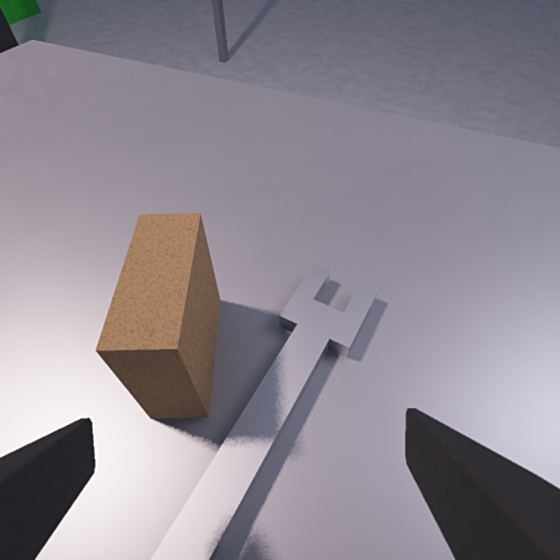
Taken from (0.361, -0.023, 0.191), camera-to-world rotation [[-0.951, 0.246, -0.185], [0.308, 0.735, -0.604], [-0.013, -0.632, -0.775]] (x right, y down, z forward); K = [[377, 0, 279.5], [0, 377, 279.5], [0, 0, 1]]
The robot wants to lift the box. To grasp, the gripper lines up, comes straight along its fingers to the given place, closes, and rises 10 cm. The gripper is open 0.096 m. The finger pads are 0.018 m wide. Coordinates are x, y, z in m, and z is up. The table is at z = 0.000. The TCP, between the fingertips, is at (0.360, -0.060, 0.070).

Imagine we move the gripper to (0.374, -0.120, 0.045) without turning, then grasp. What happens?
It's held firmly, and lifts cleanly.

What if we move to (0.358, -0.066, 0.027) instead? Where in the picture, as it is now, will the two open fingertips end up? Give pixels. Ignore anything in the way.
(141, 457) and (377, 450)

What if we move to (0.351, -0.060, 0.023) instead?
(161, 470) and (395, 464)
